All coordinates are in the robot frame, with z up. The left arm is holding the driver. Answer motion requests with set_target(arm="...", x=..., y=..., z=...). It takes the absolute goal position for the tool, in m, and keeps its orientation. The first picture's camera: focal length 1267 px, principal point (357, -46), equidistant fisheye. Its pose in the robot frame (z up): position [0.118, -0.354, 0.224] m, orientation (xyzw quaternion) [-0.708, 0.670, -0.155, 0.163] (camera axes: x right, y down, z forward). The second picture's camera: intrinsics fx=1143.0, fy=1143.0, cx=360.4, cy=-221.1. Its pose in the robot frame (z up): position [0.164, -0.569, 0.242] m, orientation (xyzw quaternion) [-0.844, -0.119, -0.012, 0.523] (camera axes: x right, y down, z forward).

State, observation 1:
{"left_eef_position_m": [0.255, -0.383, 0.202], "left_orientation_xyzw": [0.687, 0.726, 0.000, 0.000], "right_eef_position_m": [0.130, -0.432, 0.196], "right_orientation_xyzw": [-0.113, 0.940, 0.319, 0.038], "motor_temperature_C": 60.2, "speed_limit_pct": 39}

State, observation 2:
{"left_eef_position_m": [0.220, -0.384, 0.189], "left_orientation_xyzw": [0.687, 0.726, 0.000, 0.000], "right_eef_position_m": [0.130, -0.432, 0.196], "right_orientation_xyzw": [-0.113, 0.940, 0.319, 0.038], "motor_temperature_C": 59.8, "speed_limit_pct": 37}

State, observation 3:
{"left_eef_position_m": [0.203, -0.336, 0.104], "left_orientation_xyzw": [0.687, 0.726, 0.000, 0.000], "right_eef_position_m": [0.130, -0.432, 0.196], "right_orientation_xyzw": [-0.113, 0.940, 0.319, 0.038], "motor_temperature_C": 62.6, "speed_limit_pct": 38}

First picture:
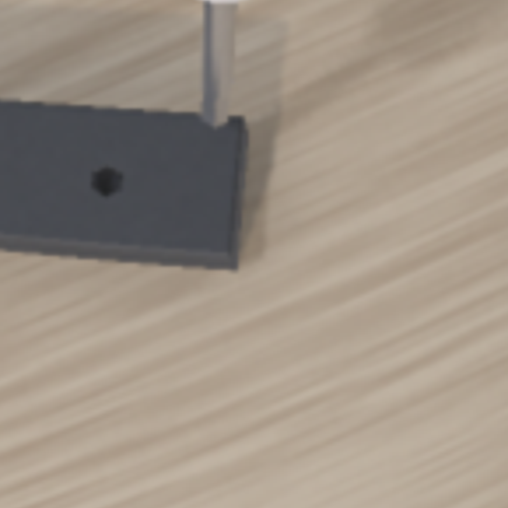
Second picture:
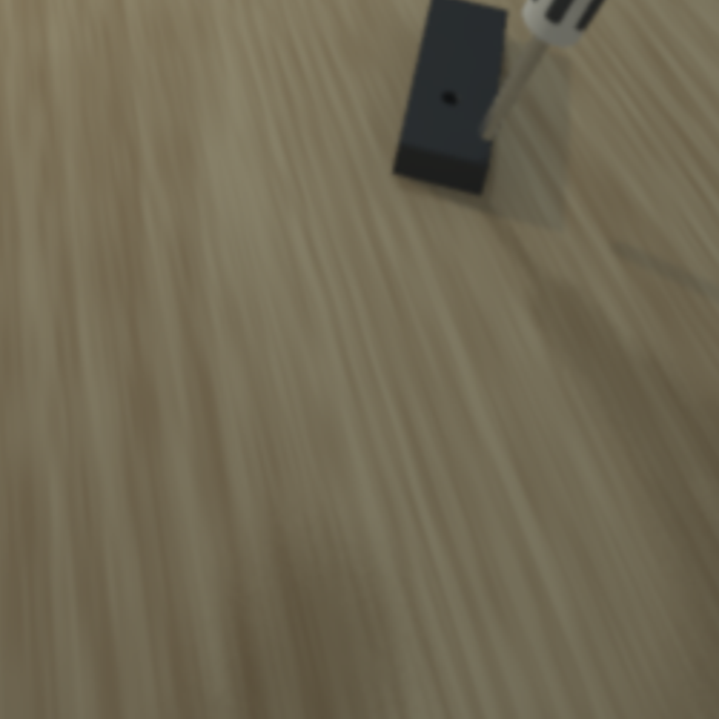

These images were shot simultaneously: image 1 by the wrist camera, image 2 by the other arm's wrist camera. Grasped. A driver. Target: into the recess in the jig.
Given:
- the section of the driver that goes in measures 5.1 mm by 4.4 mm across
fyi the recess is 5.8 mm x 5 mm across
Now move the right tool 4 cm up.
set_target(arm="right", x=0.130, y=-0.432, z=0.236)
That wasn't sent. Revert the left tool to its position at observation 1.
set_target(arm="left", x=0.255, y=-0.383, z=0.202)
